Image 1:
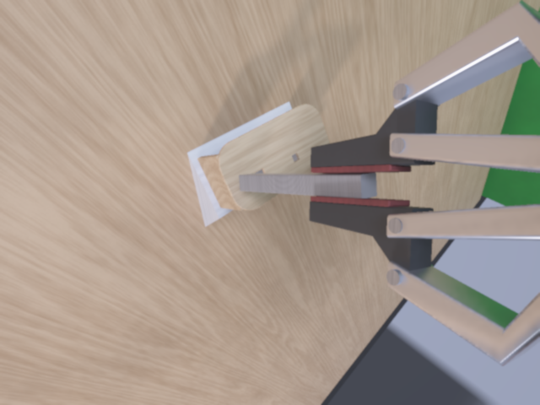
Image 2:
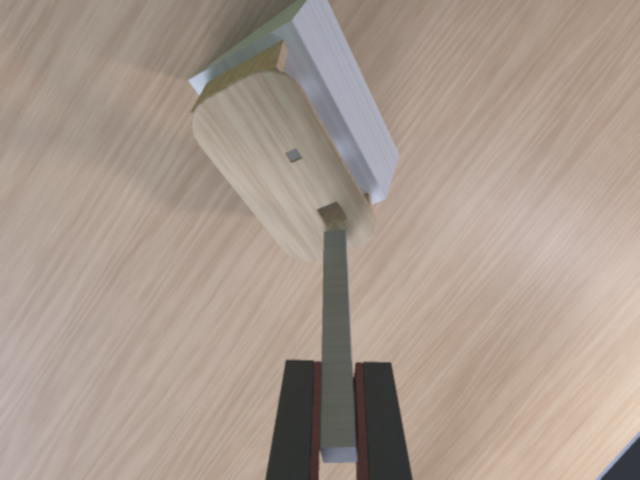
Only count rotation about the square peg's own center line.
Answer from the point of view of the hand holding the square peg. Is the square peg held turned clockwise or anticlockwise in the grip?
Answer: anticlockwise
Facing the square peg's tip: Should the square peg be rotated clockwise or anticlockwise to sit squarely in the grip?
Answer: anticlockwise
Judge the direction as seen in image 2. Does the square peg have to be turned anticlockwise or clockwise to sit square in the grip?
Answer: clockwise
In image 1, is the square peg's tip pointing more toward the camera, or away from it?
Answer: away
